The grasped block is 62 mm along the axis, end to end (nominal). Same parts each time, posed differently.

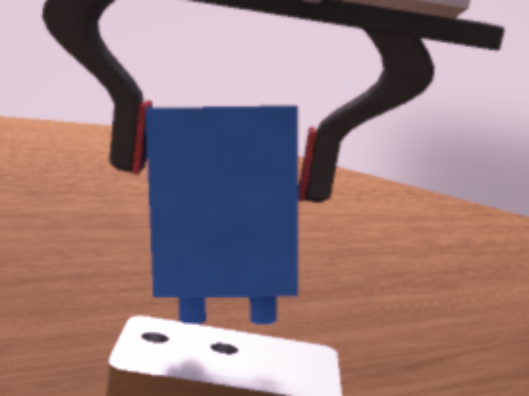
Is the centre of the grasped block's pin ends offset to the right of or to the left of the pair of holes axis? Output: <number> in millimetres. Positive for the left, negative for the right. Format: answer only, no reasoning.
-10.5
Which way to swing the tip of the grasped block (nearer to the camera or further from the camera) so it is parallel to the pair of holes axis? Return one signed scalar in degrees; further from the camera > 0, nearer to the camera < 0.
8
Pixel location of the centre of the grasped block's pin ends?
(228,322)
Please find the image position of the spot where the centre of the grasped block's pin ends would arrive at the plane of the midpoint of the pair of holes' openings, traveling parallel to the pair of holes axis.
(223,350)

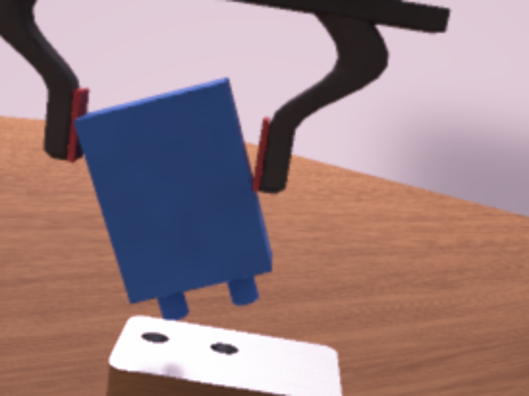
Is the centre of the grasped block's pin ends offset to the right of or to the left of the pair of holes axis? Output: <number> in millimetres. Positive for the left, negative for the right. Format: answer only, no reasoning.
-5.0
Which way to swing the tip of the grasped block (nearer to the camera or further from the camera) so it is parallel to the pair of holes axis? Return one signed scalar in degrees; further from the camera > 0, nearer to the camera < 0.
2
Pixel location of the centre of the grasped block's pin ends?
(211,309)
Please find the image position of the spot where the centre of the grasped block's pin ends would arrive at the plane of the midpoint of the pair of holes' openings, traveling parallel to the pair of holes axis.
(205,349)

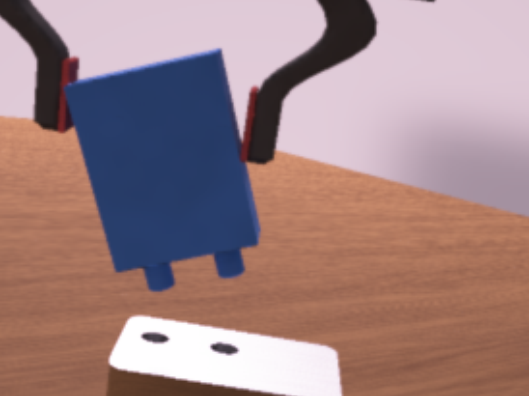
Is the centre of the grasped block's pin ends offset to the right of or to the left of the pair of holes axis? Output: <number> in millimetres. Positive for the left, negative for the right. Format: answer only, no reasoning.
0.3
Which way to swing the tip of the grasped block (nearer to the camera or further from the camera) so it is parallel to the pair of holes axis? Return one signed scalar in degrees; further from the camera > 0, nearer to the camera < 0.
1
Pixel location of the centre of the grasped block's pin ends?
(197,281)
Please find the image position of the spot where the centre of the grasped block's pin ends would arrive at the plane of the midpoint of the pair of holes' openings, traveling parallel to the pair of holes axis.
(188,342)

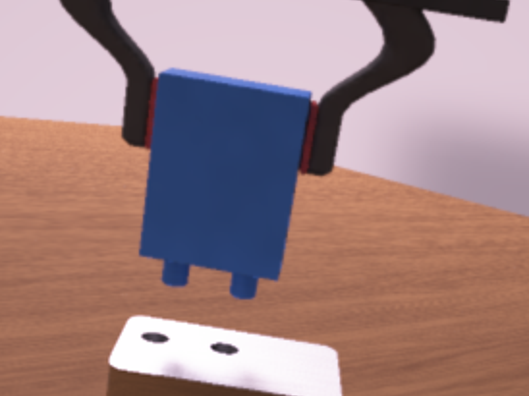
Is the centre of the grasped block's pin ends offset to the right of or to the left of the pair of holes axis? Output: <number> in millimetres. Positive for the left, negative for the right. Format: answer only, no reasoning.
-3.3
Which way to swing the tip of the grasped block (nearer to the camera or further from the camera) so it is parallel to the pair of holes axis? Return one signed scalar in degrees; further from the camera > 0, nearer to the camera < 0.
0
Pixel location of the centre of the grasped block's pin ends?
(208,289)
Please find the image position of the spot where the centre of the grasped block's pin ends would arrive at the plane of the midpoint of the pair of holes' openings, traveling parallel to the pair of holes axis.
(201,333)

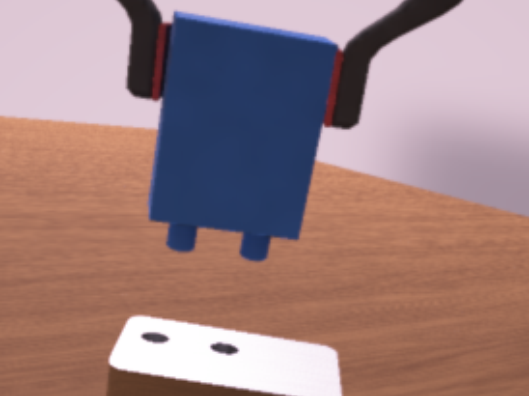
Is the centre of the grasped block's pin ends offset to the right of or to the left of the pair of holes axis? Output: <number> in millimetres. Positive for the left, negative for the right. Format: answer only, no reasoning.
-4.2
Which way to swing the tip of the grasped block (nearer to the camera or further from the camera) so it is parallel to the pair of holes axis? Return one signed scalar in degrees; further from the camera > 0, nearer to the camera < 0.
-2
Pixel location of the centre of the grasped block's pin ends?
(216,252)
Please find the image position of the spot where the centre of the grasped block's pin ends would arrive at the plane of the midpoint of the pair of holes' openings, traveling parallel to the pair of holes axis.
(202,349)
